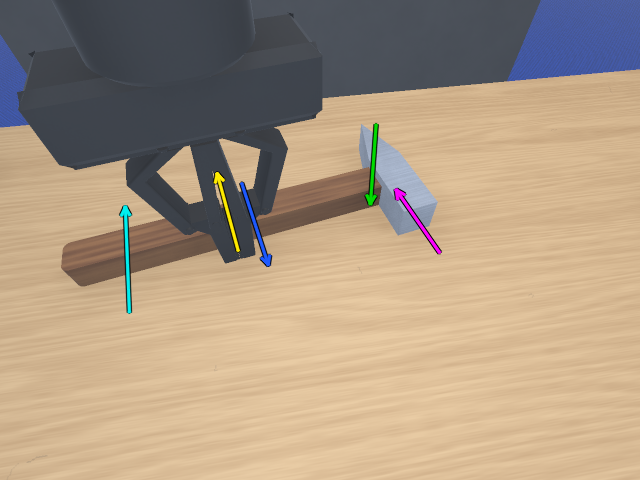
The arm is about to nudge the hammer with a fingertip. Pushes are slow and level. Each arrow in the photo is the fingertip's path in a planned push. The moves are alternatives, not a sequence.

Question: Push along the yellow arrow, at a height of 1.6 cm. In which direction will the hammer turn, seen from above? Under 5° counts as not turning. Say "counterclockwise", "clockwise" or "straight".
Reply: clockwise

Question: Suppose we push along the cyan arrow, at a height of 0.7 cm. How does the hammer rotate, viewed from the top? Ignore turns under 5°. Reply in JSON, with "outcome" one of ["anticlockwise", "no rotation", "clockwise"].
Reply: {"outcome": "clockwise"}
